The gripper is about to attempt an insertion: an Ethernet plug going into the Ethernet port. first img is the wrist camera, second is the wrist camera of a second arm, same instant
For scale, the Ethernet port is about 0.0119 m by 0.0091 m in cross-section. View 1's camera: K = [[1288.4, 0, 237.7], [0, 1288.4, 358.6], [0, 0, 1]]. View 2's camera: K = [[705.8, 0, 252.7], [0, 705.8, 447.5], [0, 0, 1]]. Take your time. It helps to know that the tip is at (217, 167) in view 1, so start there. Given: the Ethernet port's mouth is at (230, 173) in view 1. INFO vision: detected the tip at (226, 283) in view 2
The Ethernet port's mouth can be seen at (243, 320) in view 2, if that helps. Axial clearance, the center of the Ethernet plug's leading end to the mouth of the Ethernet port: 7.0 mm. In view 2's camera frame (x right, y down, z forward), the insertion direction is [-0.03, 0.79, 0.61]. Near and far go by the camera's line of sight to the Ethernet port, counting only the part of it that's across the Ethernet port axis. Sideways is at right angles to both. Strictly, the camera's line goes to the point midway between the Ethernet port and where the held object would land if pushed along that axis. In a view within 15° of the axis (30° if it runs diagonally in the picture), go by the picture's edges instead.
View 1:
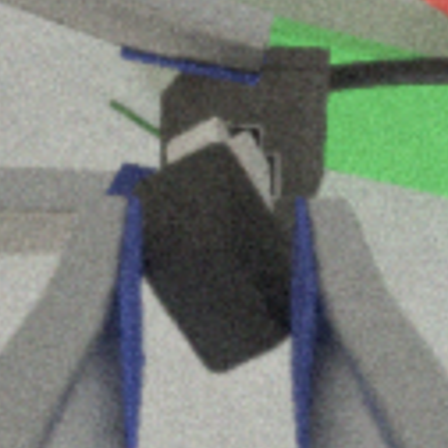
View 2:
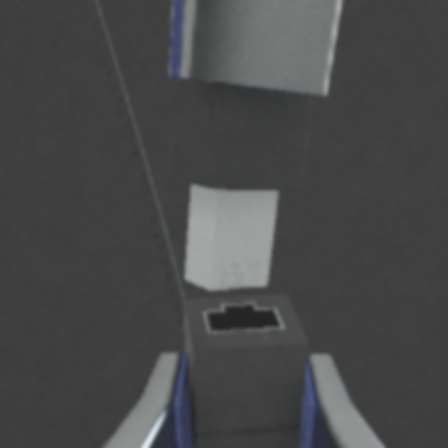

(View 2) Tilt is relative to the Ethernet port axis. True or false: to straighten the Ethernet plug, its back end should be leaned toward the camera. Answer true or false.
true
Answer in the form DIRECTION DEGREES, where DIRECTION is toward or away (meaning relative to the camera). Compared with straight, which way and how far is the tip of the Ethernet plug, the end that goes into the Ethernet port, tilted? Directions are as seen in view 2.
toward 11
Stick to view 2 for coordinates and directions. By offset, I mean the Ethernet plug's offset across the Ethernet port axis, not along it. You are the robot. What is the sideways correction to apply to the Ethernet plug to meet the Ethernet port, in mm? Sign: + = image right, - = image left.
+2.8 mm
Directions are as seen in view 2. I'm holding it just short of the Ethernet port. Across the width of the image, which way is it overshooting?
To the left.
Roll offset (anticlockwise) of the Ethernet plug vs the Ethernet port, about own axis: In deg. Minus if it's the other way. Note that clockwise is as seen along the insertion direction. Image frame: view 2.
30
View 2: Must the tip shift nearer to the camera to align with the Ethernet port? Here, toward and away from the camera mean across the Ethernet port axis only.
No
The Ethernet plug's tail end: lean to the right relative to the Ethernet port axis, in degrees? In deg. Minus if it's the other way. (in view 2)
5
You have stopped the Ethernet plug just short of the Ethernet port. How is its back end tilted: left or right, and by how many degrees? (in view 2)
Right, 5°
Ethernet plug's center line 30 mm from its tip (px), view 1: (217, 296)
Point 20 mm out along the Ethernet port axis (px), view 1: (200, 229)
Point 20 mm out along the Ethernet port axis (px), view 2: (245, 200)
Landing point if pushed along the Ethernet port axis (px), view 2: (226, 322)
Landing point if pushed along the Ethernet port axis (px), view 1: (227, 150)
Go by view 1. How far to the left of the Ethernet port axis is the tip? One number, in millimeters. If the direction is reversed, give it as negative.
1.7
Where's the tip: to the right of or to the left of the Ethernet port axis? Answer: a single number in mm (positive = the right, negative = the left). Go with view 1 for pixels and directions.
-1.7
